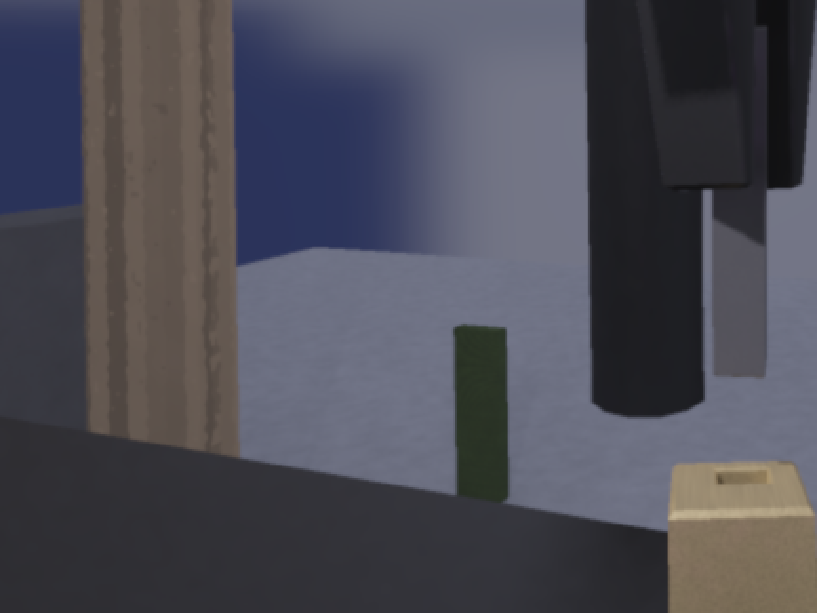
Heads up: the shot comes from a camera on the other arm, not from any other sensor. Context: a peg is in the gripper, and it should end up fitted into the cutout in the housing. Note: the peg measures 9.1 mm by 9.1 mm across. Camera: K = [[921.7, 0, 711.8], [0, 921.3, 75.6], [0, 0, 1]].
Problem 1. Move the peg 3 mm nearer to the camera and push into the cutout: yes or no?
No. That move goes the wrong way. Tilt the peg's rear end 15° further from the camera, pivoting on its tip. Turn it 7° anticlockwise, as seen from its rear end. Move the peg 3 mm further from the camera. Then push it straight in.

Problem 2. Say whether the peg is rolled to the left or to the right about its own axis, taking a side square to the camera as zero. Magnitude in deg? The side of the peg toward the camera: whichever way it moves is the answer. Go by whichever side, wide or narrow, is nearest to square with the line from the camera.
Left, 5°

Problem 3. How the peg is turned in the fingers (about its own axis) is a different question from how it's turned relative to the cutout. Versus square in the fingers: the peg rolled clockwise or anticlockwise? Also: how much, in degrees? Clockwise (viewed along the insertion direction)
Anticlockwise, 30°
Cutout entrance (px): [743, 475]
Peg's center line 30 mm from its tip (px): [740, 203]
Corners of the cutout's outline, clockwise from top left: [716, 469], [767, 467], [771, 482], [717, 483]
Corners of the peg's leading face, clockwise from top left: [720, 356], [765, 358], [762, 377], [715, 375]
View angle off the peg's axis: 66°
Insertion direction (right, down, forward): [0.02, 0.99, -0.14]
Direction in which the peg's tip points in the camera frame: [0.01, 0.99, 0.11]
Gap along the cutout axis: 20 mm
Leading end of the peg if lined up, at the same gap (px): [740, 363]
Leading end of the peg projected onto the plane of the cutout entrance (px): [743, 481]
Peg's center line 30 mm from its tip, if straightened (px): [736, 198]
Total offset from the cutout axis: 3 mm
